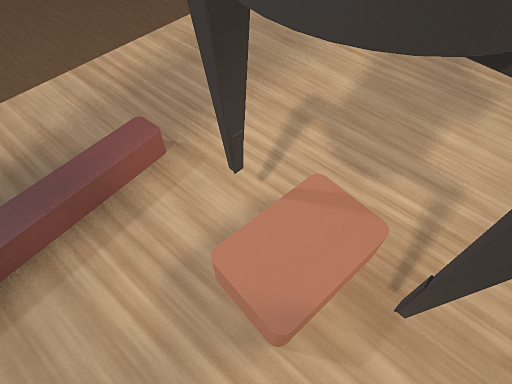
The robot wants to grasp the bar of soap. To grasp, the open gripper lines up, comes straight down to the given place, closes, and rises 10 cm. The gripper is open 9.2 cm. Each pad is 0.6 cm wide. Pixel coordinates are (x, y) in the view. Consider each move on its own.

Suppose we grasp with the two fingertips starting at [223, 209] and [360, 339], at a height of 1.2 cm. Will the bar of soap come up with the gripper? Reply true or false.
true

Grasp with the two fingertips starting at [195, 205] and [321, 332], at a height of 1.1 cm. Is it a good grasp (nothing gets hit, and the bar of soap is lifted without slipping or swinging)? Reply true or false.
true

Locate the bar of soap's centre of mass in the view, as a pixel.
[299, 251]
